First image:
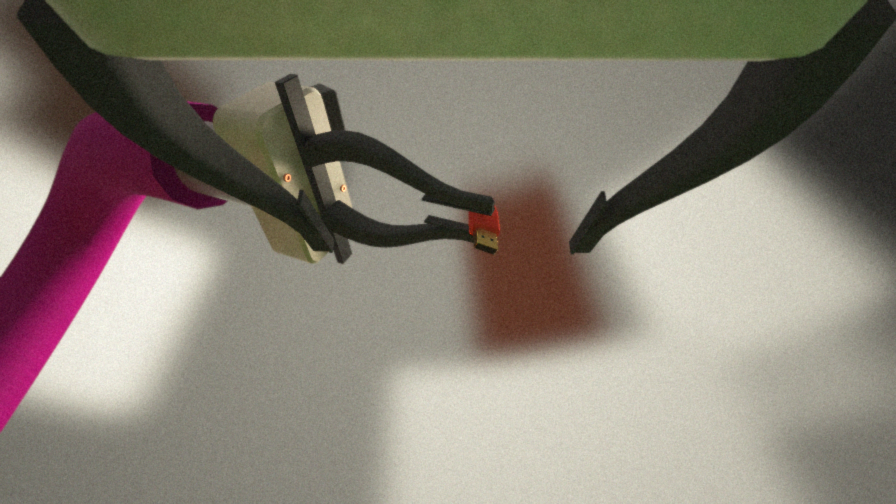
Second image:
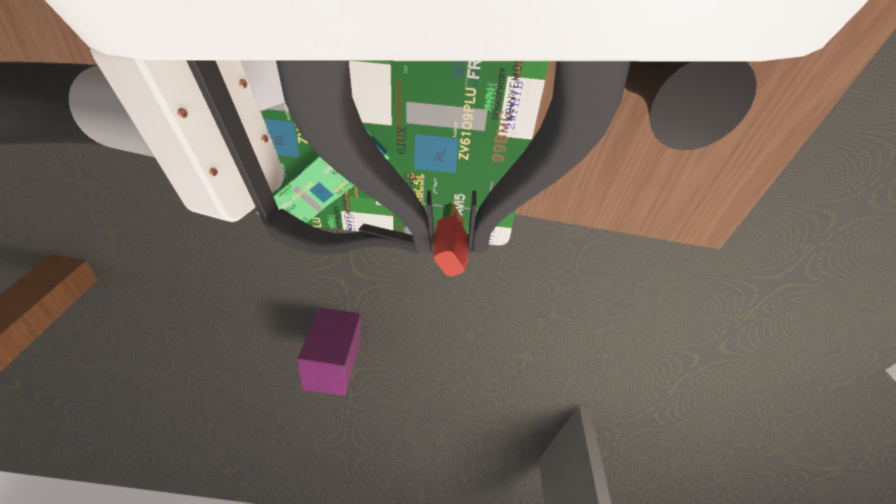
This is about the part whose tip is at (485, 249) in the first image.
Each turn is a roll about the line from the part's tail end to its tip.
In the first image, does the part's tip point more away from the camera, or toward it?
toward
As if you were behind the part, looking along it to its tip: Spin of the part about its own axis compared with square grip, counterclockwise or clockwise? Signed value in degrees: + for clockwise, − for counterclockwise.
-29
